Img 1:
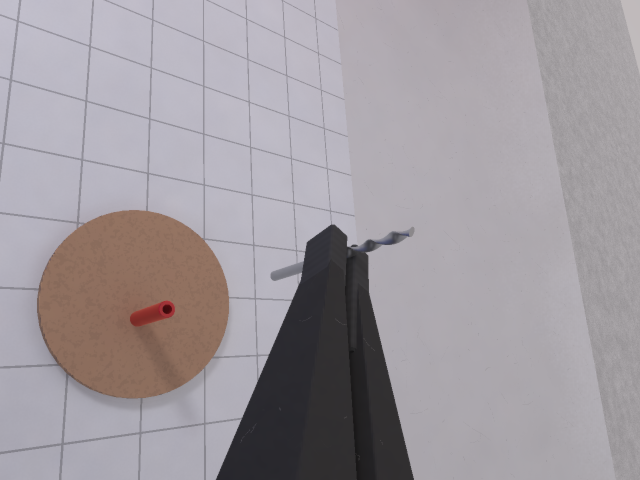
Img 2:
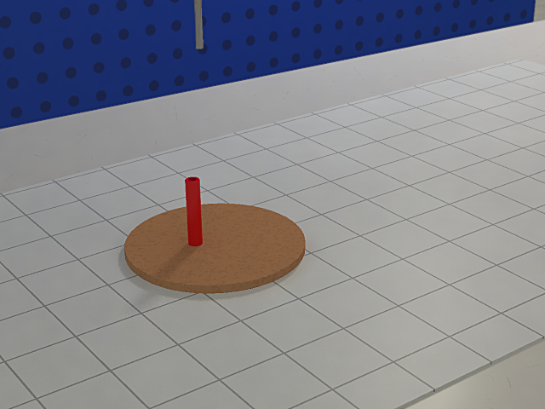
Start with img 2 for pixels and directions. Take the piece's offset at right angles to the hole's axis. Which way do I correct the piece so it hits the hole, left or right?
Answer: left
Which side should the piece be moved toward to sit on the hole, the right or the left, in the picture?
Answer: left
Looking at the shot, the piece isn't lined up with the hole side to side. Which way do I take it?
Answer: Left
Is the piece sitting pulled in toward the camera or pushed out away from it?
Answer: Pulled in toward the camera, 6.2 mm.
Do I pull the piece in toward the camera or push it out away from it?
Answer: Push it out away from the camera, 6.2 mm.
